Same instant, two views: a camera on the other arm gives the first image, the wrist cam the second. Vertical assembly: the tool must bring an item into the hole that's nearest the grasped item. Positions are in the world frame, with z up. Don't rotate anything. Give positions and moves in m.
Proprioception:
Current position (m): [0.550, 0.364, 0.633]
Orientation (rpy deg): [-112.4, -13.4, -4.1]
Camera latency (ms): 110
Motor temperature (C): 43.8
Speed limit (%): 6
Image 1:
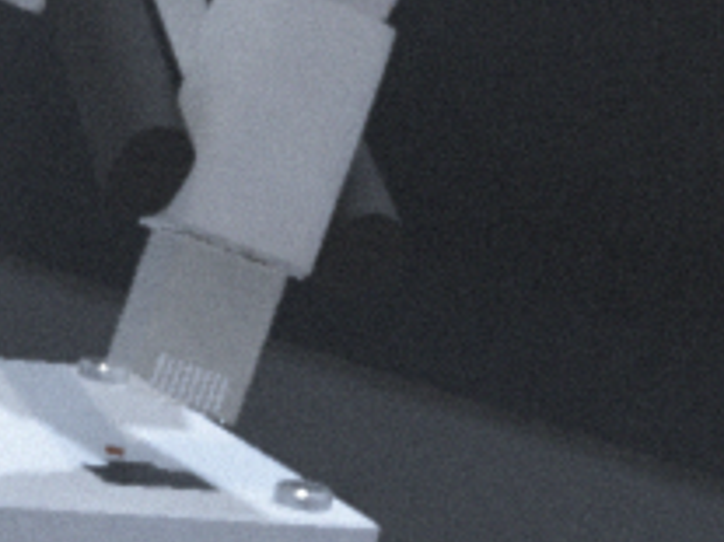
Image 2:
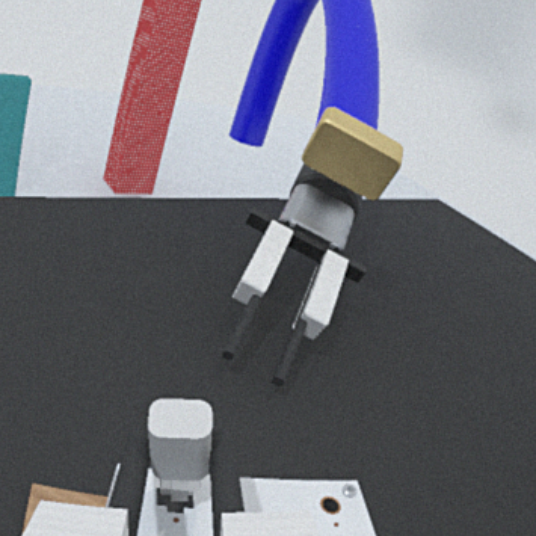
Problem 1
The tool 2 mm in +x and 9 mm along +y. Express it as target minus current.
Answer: [0.002, 0.009, 0.000]
